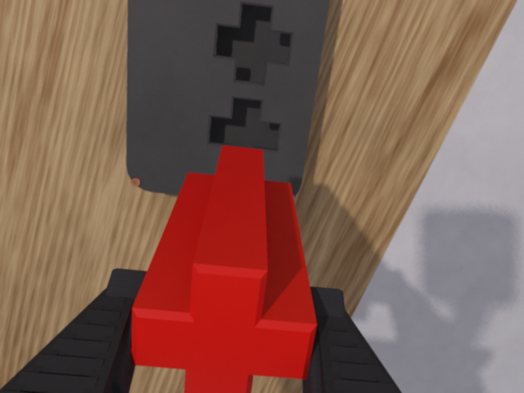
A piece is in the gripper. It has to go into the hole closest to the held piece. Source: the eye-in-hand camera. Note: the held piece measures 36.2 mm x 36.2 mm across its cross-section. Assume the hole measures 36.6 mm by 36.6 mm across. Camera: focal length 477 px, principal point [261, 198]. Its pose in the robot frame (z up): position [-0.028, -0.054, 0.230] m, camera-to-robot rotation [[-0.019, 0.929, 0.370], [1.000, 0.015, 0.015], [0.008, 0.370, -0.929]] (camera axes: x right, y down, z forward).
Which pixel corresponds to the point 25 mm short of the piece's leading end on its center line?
[234, 224]
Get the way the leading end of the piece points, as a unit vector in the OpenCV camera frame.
[-0.01, -0.38, 0.93]
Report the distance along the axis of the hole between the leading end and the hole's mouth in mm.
Hard to tell from nearly end-on: probably 67 to 93 mm. A look from the side would help.
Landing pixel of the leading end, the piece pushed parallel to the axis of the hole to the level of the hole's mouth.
[244, 134]
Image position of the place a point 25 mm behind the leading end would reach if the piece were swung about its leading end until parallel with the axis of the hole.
[234, 224]
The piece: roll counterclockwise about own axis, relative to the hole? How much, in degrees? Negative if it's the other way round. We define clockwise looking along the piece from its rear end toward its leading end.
0
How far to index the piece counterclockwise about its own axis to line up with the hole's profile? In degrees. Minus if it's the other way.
0
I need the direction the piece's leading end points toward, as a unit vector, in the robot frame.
[-0.01, 0.00, -1.00]
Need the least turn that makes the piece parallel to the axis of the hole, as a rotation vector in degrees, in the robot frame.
[0, 0, 0]
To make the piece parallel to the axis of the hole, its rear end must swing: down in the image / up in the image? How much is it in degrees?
0 degrees
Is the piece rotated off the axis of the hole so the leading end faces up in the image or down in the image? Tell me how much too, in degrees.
0 degrees
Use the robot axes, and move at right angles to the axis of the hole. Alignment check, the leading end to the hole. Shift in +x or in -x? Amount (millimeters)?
0.0 mm
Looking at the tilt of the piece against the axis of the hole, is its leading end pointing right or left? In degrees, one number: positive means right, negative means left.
0
